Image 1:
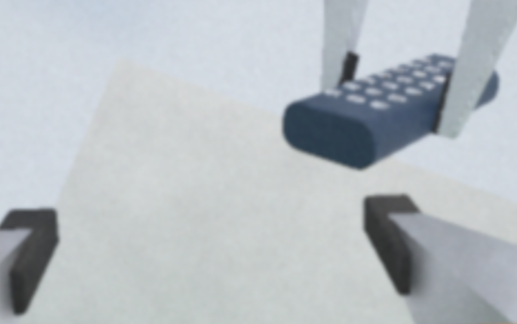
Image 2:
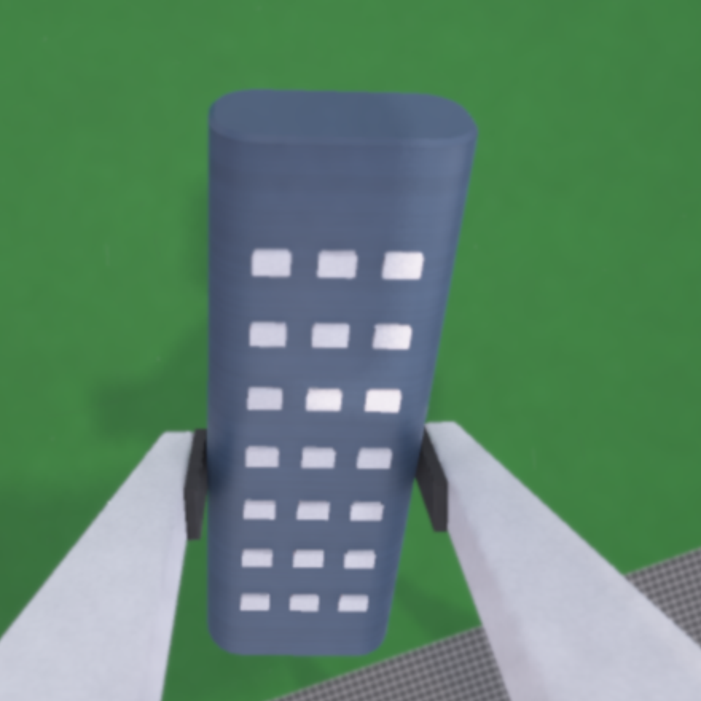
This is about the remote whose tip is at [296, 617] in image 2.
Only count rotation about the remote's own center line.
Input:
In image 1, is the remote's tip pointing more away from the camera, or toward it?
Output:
toward
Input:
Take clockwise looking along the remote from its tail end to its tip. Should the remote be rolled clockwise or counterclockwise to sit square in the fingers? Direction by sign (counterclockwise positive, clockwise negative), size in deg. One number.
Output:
-0.4
